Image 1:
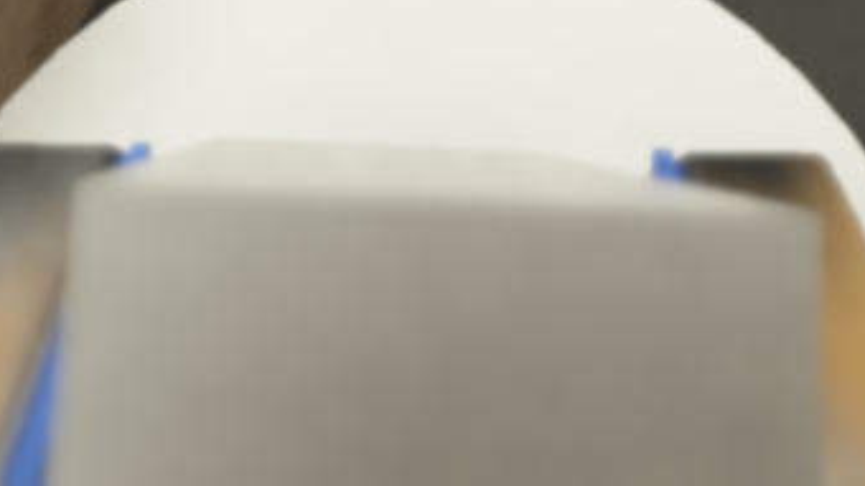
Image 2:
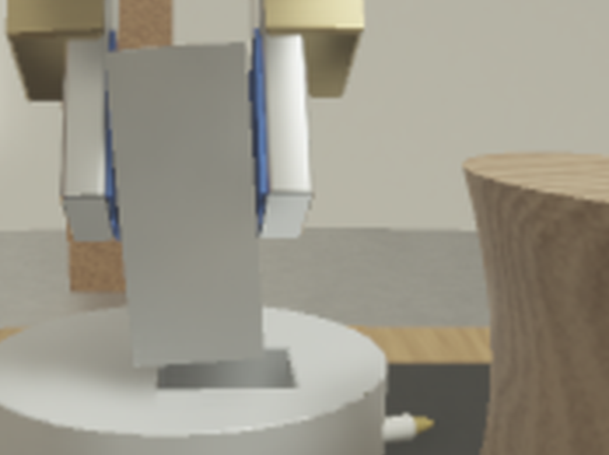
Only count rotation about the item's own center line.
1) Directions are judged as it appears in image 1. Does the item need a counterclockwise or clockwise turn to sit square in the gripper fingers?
counterclockwise
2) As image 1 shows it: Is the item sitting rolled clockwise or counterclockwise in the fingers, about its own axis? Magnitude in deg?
clockwise, 2°
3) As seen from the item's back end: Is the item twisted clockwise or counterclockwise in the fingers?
clockwise
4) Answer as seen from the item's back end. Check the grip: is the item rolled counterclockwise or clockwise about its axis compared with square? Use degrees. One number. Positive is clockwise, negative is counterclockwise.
2
